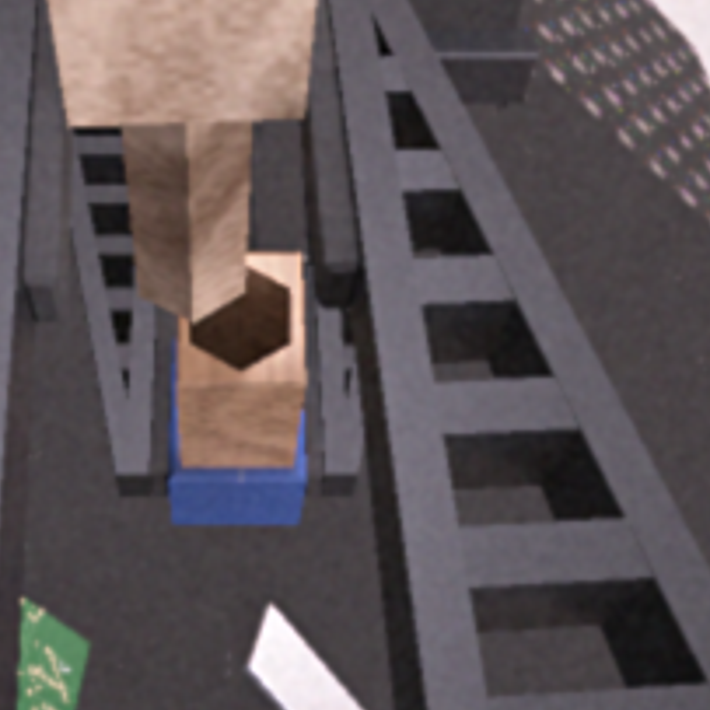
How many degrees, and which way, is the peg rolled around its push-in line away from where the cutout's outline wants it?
3° counterclockwise.
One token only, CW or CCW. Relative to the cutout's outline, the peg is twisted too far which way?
CCW
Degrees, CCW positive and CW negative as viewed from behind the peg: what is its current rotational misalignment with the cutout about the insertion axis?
3°
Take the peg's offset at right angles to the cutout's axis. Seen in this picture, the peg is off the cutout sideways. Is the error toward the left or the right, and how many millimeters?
Toward the left, 5.1 mm
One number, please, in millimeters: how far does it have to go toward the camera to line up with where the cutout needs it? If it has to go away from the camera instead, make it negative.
+1.0 mm
